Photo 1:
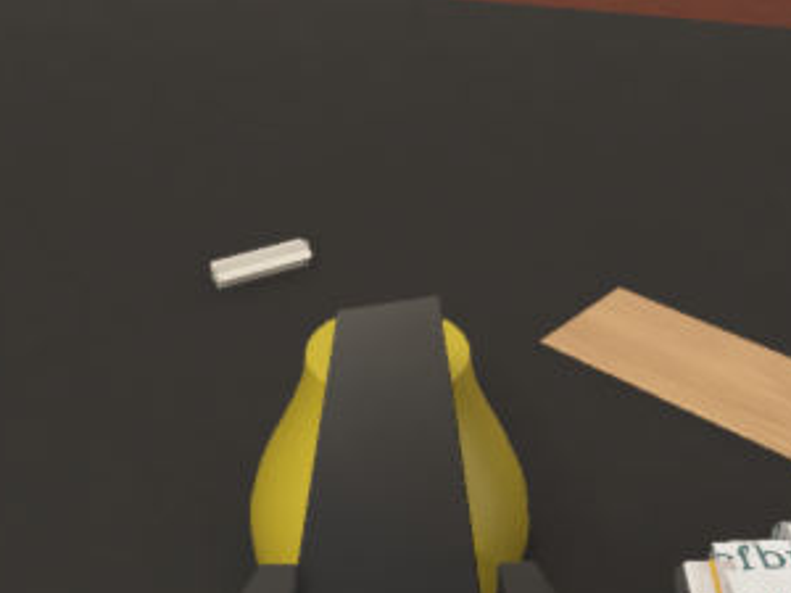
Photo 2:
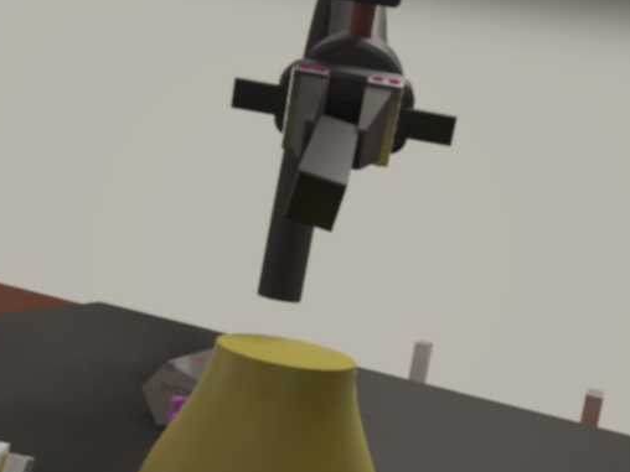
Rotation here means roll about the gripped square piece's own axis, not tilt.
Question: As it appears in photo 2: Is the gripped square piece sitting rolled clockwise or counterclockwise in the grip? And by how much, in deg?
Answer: 8° clockwise

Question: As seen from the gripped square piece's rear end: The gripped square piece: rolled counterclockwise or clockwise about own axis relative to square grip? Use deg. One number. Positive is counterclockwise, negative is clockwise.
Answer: 8
